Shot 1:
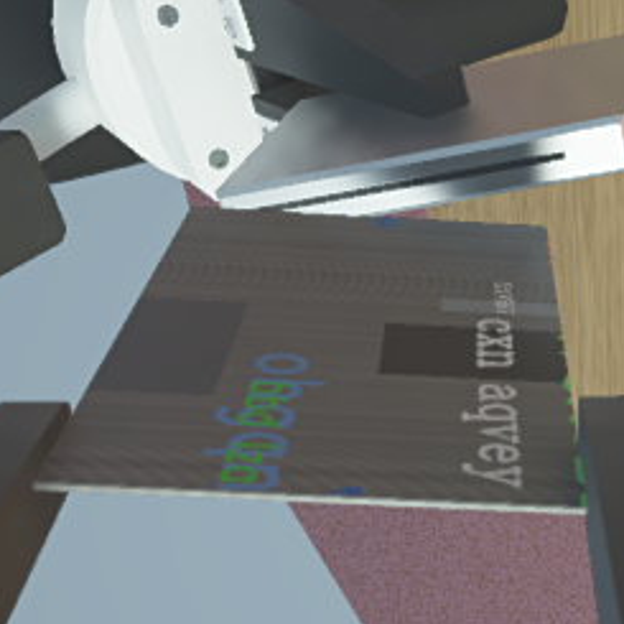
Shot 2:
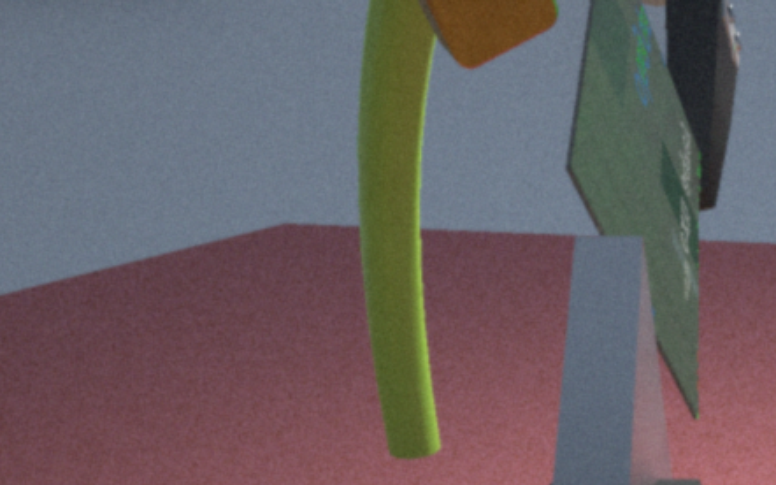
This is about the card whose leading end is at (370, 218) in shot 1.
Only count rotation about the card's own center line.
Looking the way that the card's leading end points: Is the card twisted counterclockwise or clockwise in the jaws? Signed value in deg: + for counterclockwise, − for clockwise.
-4
